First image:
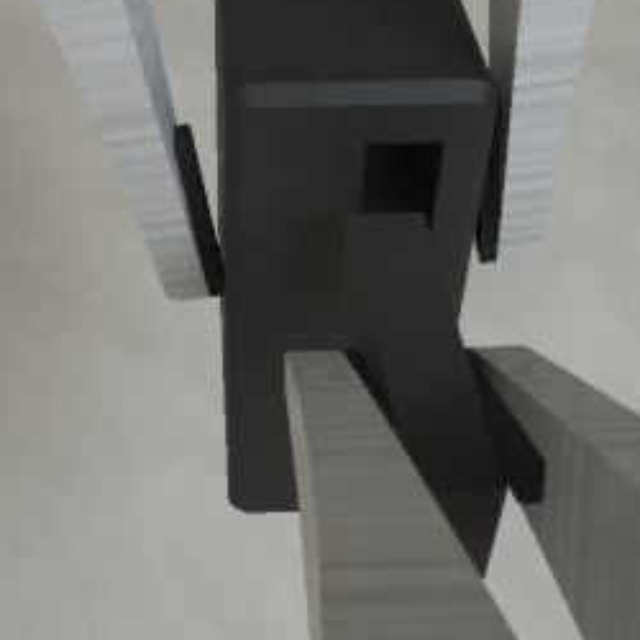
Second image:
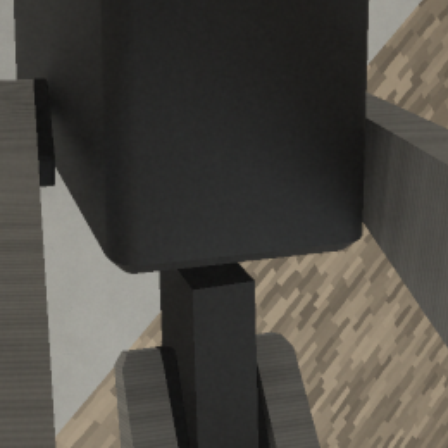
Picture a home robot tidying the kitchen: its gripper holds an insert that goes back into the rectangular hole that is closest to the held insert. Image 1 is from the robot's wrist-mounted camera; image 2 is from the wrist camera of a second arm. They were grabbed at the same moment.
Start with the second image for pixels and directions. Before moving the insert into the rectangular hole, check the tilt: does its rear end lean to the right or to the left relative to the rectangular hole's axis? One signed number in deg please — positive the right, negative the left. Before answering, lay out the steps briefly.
Tip at (203, 260)
20 mm back along its center line: (207, 389)
If it were straight, that would be at (203, 391)
The difference has a component of 3.7 px to the right
At about 7.13 px/mm, that's 3.7 / 7.13 = 0.5 mm
Its rear end leans asin(0.5 / 20) = 1° that way, so its tip points to the left
Answer: 1
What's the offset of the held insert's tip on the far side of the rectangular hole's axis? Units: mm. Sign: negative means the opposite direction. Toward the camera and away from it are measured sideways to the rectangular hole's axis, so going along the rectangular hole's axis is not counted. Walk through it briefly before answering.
The second image: tip at (203, 260), rectangular hole at (236, 215)
The first image: tip at (380, 260), rectangular hole at (399, 192)
Let g be the gap along the axis, d the offset away from the second image's camera, and s the offset to the right in the second image
s ≈ -4.3 mm
In the second image it looks 6.5 mm out along the axis: 0.92 g - 0.39 d - 0.01 s = 6.5
In the first image it looks 7.2 mm out along the axis: 0.63 g + 0.77 d - 0.1 s = 7.2
Solving: g = 8.0 mm, d = 2.3 mm
Answer: 2.3
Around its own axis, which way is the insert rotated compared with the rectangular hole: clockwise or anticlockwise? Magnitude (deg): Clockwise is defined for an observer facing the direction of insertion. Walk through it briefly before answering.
Across its tip, its midline runs from (174, 264) to (232, 256)
Matched to the rectangular hole, that would run from (174, 264) to (232, 256)
So it's rolled about 0°
Answer: 0 deg
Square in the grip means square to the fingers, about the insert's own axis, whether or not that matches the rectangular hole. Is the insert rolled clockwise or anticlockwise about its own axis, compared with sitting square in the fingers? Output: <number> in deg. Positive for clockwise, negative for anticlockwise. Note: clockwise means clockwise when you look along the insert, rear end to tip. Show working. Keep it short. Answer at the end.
Across its tip, its midline runs from (174, 264) to (232, 256)
Square in the fingers, that would run from (174, 264) to (232, 256)
So it's rolled about 0°
Answer: 0
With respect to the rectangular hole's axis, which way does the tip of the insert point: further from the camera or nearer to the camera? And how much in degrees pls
Nearer, 1 deg
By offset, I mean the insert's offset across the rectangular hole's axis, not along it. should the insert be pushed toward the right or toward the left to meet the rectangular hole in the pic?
toward the right
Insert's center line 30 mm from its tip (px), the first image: (430, 463)
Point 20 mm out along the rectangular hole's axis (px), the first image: (426, 306)
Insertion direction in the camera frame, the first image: [-0.03, -0.66, 0.75]
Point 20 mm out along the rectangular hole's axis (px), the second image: (235, 352)
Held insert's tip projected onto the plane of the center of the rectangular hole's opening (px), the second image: (203, 206)
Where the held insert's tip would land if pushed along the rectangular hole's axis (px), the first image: (371, 217)
